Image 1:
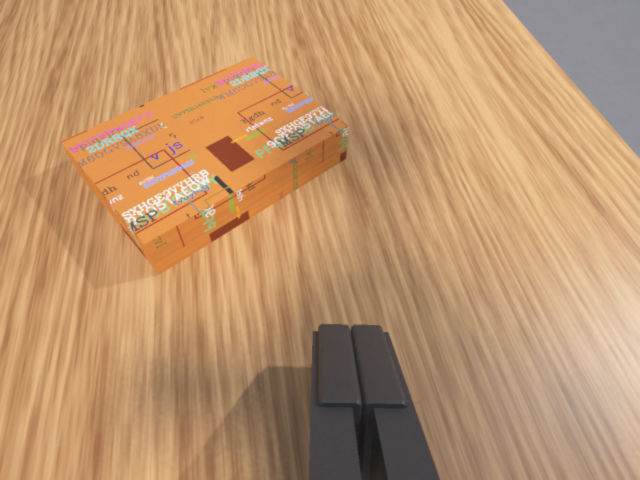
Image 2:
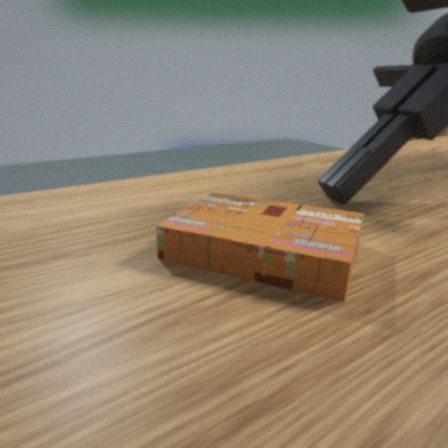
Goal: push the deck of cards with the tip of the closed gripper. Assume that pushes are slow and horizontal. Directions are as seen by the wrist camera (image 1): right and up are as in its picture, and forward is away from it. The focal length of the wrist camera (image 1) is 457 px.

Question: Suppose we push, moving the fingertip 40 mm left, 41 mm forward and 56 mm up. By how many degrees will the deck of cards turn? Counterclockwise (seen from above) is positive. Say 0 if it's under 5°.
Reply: 0

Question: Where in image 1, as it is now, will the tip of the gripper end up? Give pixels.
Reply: (233, 175)

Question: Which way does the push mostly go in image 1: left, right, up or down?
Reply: up

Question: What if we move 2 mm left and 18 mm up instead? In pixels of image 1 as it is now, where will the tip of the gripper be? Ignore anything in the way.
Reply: (340, 289)

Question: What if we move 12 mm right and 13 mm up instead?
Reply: (391, 310)

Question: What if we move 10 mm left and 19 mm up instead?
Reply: (311, 288)

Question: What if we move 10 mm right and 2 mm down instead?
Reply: (383, 364)
